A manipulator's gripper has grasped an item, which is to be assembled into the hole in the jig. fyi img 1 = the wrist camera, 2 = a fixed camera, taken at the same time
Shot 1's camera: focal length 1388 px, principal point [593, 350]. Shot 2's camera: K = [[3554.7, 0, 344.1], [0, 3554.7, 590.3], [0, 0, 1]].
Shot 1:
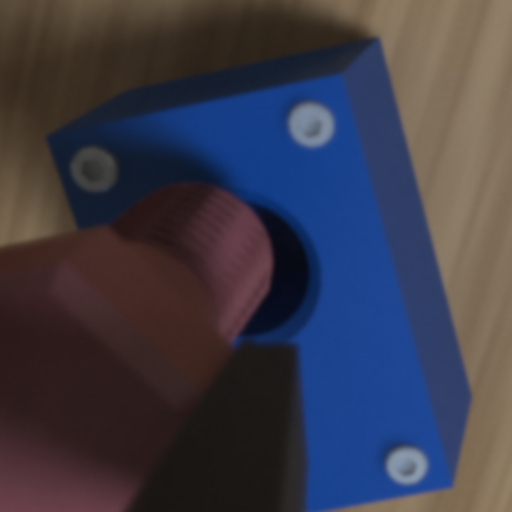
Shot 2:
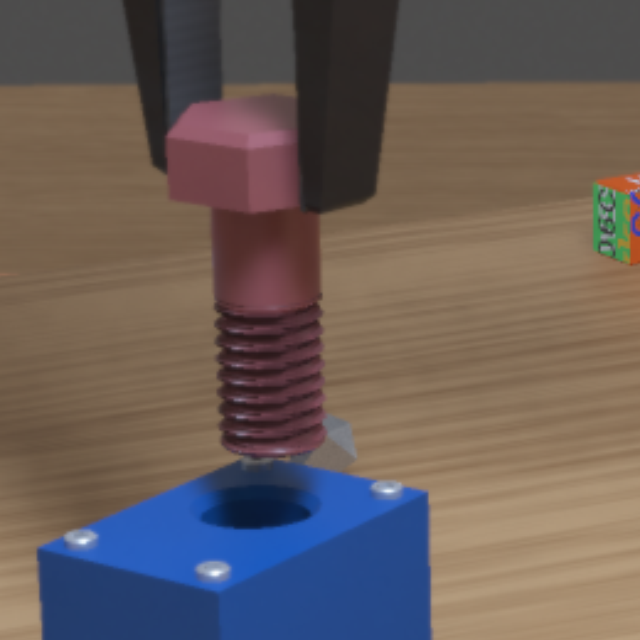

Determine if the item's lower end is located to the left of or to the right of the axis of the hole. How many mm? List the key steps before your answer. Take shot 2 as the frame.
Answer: Leading end at [273, 442], hole at [255, 506]
Gap along the axis ≈ 10.5 mm
Pushed straight in, it lands at [275, 497]
Its miss has a component of 20.2 px to the right
Scale that way ≈ 5.5 px/mm
Offset = 20.2 / 5.5 = 3.7 mm
So: Right, 3.7 mm
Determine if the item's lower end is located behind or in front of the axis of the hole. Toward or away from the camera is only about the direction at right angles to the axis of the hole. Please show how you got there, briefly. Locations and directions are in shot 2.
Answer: Shot 2: leading end at [273, 442], hole at [255, 506]
Shot 1: leading end at [198, 253], hole at [233, 273]
Let g be the gap along the axis, d the offset away from shot 2's camera, and s the offset to the right in shot 2
s ≈ 3.7 mm
In shot 2 it looks 11.5 mm out along the axis: 0.94 g + 0.33 d = 11.5
In shot 1 it looks -5.0 mm across the axis (right is positive): -1.0 d - 0.02 s = -5.0
Solving: g = 10.5 mm, d = 4.9 mm
So: Behind
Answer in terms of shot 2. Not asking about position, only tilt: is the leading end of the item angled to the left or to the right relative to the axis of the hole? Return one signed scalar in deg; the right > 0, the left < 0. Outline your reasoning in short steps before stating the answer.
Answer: Leading end at [273, 442]
50 mm back along its center line: [263, 173]
If it were straight, that would be at [263, 173]
The difference has a component of 0.0 px to the right
At about 5.66 px/mm, that's 0.0 / 5.66 = 0.0 mm
Its rear end leans asin(0.0 / 50) = 0° that way
So: 0
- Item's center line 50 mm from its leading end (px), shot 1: [60, 404]
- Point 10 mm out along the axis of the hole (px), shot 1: [215, 296]
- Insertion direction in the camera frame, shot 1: [0.00, -0.35, 0.94]
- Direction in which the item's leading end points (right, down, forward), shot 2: [0.03, 0.94, 0.35]
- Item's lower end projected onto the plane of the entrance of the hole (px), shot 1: [219, 231]
